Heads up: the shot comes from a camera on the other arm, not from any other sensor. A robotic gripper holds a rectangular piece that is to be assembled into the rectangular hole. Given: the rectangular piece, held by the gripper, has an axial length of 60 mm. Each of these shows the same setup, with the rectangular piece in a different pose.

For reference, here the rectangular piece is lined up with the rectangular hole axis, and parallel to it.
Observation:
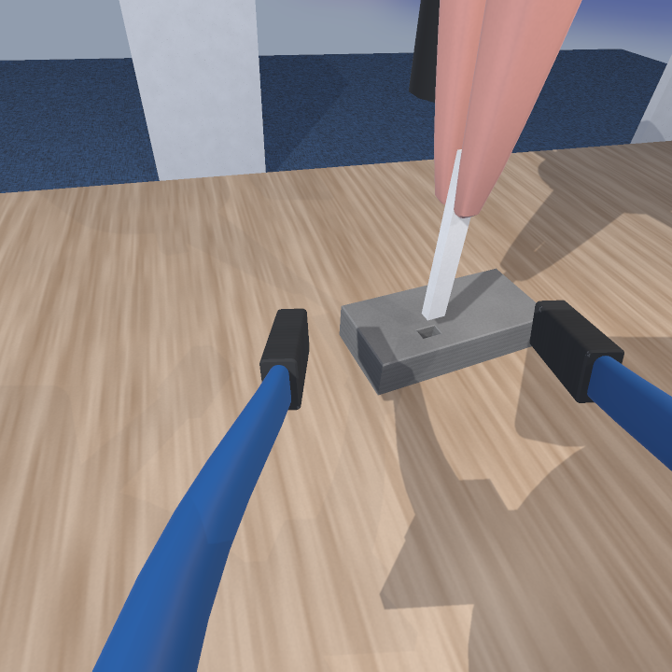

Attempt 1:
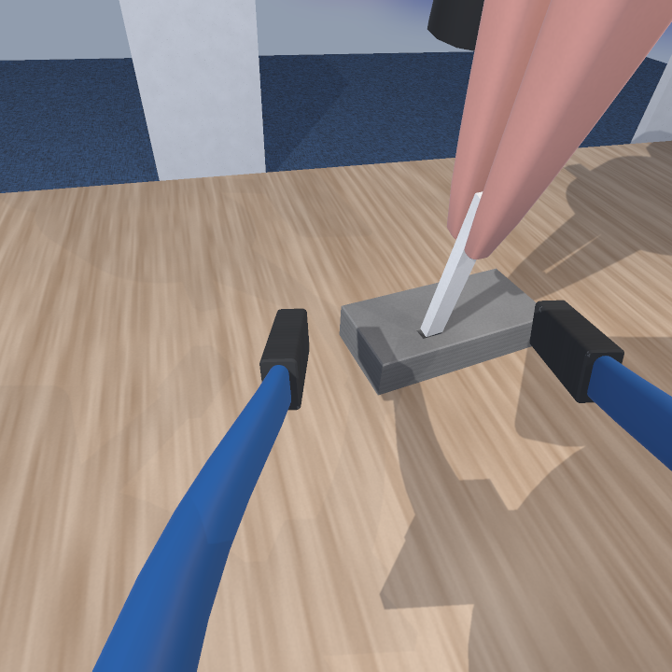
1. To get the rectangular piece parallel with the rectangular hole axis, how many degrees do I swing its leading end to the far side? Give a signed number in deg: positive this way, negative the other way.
-8
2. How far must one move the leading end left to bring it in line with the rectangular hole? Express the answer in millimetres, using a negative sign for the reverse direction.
1
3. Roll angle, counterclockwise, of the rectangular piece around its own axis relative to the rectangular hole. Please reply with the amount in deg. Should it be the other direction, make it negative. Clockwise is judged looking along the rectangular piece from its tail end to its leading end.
1
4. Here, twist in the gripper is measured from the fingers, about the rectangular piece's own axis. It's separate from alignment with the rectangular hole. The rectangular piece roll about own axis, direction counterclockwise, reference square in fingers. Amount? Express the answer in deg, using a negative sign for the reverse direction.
3
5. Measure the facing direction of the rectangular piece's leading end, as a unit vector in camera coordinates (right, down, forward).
[-0.11, 0.60, 0.79]

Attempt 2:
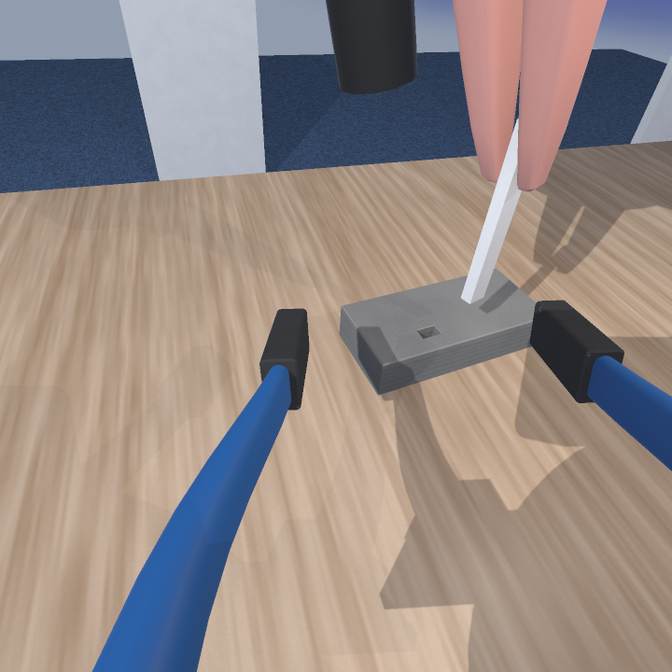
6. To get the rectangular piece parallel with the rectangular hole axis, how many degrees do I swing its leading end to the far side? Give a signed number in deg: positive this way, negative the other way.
1
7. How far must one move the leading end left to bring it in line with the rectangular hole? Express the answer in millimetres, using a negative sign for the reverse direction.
12
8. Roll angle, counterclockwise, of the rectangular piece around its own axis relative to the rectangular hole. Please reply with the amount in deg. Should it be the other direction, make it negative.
13
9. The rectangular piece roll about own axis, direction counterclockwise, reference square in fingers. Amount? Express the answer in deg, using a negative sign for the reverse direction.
-1
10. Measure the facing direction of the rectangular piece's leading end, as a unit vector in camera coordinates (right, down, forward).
[-0.07, 0.74, 0.67]

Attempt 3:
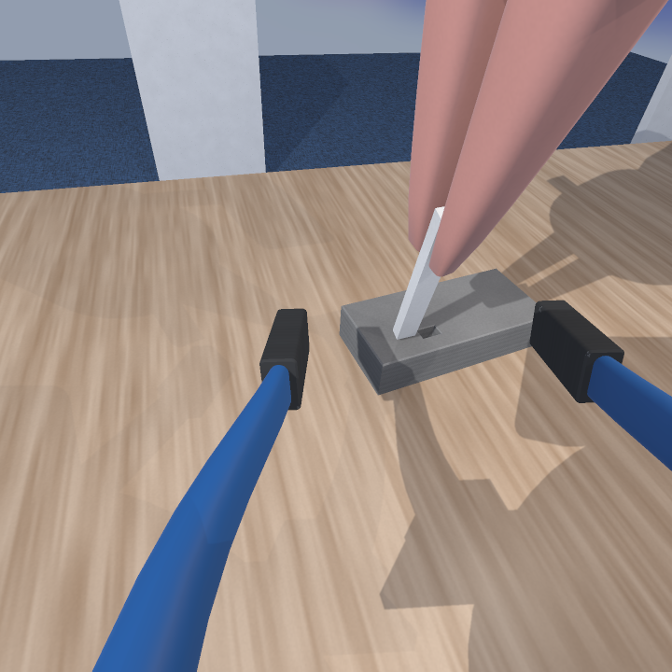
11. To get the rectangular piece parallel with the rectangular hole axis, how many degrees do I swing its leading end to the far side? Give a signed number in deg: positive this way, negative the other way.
-15
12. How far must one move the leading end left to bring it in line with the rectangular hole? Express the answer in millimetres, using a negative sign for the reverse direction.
-9
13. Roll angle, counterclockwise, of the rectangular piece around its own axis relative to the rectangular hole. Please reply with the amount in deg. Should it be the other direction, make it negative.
-5
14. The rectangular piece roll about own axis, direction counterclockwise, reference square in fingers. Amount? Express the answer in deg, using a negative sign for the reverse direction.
-10
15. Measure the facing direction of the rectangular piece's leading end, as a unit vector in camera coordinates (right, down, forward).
[-0.08, 0.51, 0.85]

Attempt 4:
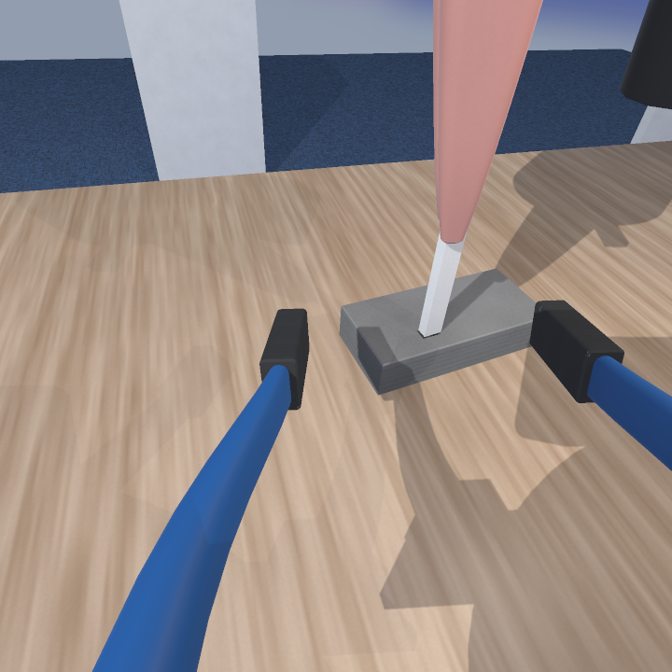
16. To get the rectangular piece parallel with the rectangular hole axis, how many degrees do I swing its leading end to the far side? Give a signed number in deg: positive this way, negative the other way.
0
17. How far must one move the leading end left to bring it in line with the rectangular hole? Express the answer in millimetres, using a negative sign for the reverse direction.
0
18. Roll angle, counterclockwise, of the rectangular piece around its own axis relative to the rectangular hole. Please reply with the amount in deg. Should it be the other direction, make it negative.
2
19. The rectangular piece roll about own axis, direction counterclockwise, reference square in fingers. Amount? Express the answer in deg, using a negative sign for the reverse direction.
30
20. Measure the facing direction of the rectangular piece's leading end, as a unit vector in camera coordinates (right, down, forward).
[-0.04, 0.74, 0.67]

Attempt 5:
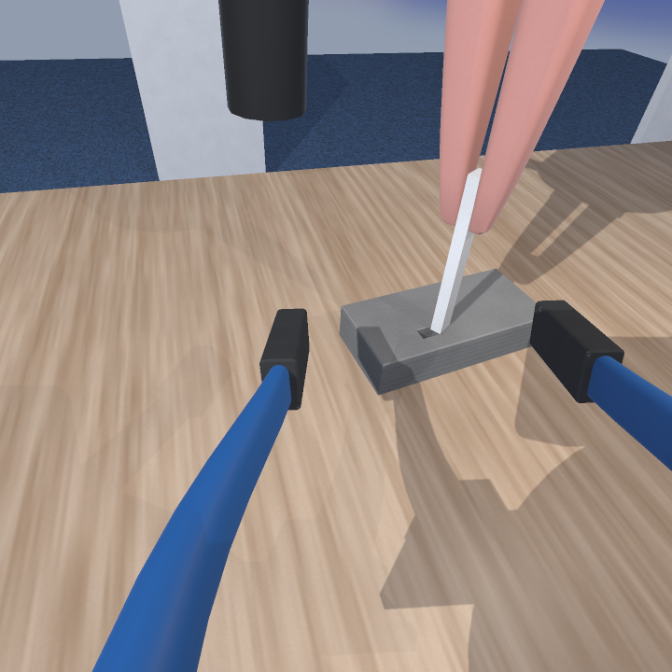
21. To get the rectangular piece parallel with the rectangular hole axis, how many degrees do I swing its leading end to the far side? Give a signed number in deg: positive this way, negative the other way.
2
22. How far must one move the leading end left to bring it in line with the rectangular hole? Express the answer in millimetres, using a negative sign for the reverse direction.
4
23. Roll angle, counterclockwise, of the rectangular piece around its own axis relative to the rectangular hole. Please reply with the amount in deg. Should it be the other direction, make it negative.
28
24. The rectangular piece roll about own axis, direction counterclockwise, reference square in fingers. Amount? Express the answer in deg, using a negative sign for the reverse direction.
0
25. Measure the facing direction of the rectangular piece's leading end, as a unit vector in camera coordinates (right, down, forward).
[-0.05, 0.76, 0.65]

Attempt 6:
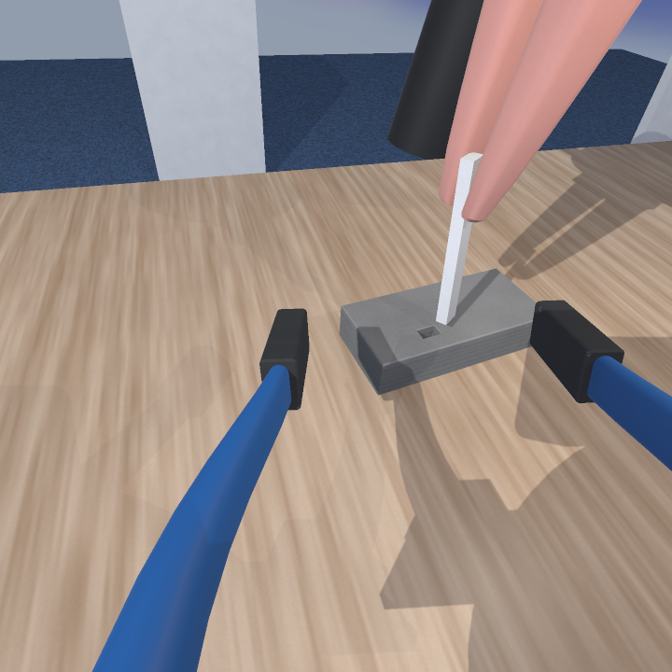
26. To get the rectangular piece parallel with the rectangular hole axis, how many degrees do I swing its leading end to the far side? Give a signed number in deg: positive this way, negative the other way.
2
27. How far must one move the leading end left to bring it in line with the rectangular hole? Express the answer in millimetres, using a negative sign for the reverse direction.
5
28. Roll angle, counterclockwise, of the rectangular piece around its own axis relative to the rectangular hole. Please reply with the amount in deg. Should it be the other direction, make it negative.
29
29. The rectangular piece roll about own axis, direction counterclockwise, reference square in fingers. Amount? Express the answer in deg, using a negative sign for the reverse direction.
29
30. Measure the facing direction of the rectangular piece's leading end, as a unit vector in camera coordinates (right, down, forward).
[0.02, 0.77, 0.63]

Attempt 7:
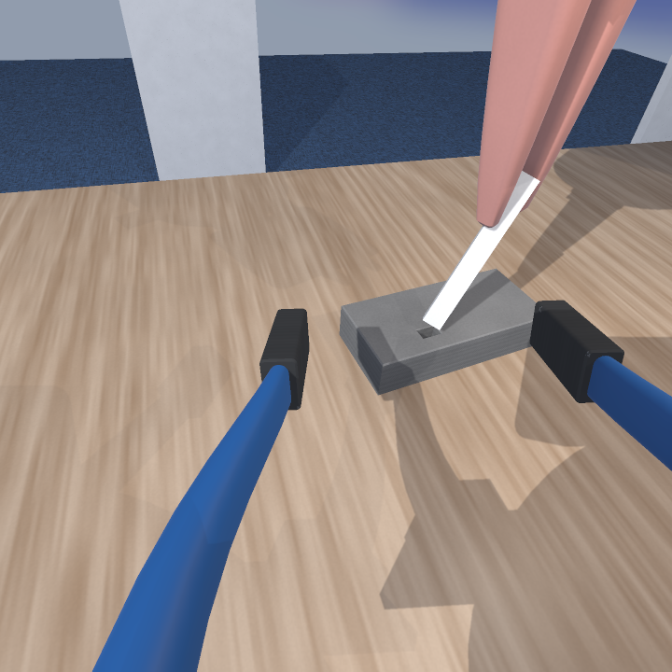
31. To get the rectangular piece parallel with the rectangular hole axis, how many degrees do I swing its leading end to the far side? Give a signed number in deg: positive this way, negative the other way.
28
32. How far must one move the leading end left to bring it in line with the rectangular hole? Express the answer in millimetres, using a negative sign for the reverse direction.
0
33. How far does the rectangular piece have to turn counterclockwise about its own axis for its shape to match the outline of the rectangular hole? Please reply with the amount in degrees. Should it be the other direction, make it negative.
42
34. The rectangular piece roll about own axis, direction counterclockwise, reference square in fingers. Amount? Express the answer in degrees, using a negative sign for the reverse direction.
29
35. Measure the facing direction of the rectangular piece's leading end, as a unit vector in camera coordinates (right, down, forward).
[-0.48, 0.82, 0.31]
